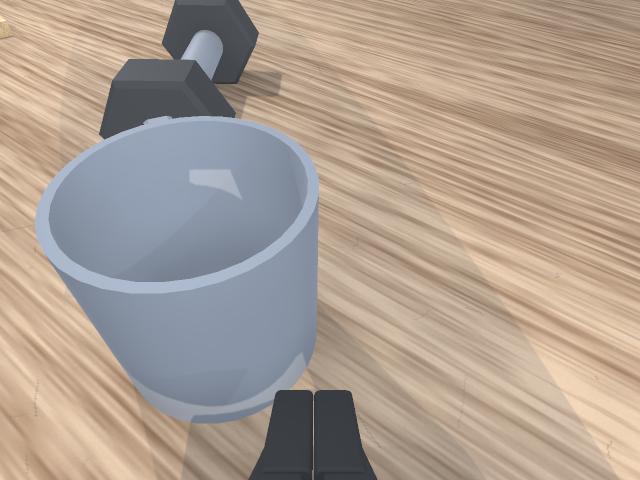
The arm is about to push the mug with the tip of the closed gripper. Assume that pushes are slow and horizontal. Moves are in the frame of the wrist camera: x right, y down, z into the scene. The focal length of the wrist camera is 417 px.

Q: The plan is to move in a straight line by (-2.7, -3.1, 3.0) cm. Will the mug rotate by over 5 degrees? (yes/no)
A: no

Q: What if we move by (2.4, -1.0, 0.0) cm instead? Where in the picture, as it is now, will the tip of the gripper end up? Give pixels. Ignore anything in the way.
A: (411, 382)

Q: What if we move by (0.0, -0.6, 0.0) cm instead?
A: (313, 397)

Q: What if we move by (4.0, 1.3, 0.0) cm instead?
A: (472, 476)
